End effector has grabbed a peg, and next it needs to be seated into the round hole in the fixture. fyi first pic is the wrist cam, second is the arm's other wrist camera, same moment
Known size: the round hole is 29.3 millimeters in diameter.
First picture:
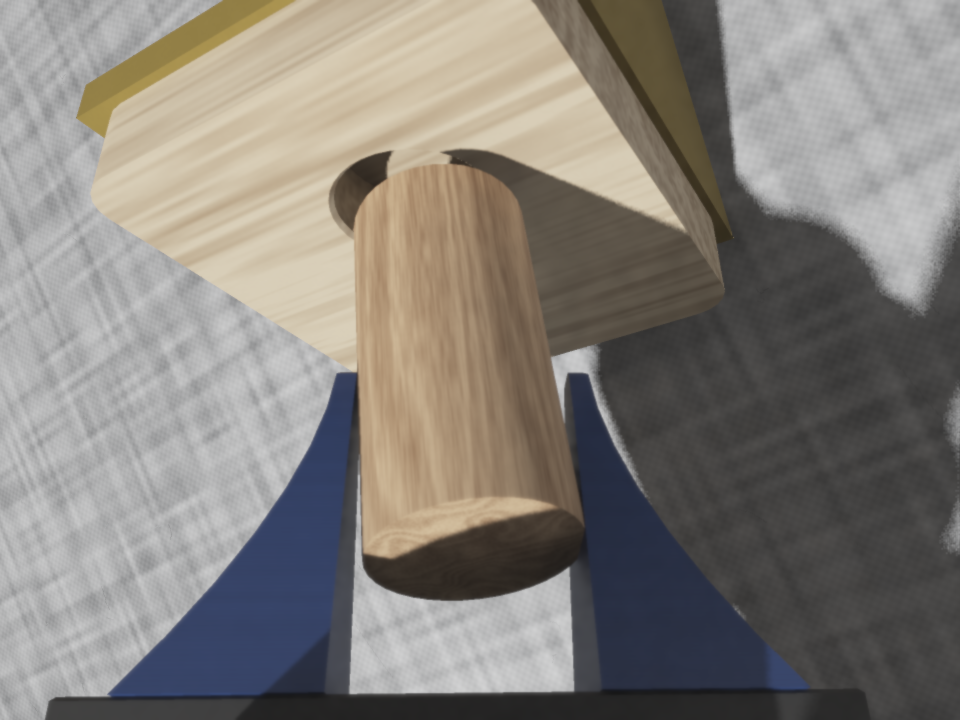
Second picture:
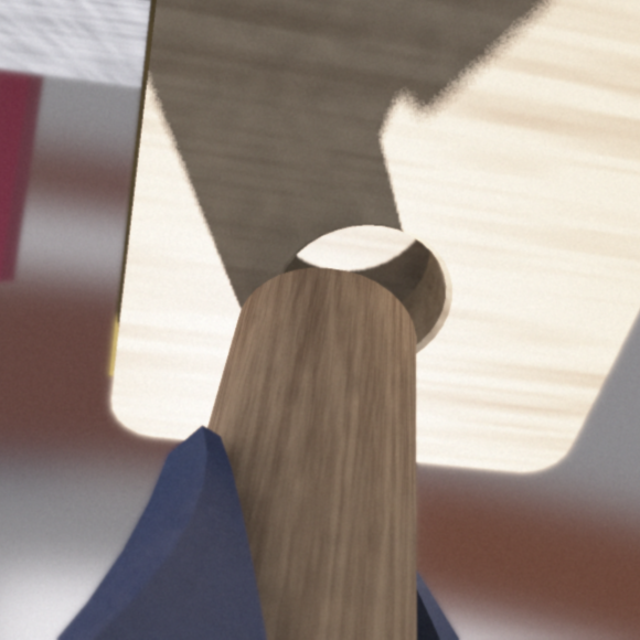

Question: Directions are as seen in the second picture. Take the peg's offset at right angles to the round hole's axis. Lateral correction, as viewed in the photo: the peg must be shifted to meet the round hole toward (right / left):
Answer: Right

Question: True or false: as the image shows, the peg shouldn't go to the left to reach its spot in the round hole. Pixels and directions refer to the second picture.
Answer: True

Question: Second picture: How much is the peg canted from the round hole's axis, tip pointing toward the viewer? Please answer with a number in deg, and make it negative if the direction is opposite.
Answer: 1

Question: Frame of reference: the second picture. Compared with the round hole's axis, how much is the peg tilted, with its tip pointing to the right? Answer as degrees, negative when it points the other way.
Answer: 11

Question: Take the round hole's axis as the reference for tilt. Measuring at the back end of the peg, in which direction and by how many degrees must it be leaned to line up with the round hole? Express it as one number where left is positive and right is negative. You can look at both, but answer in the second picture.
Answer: -11°
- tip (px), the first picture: (439, 231)
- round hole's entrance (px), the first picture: (414, 208)
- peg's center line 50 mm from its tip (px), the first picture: (467, 483)
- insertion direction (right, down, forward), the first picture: [-0.01, -0.87, 0.49]
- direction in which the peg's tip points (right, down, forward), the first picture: [-0.11, -0.78, 0.62]
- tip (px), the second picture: (325, 341)
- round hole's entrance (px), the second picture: (362, 302)
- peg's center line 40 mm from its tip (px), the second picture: (295, 558)
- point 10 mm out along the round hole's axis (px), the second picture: (370, 338)
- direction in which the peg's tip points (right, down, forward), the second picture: [0.11, -0.55, 0.83]
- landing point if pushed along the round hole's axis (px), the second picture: (320, 307)
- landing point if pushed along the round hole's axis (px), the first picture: (439, 188)

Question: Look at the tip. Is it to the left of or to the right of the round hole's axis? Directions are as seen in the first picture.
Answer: right

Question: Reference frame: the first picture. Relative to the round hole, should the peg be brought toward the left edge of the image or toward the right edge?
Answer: It should be brought toward the left edge.
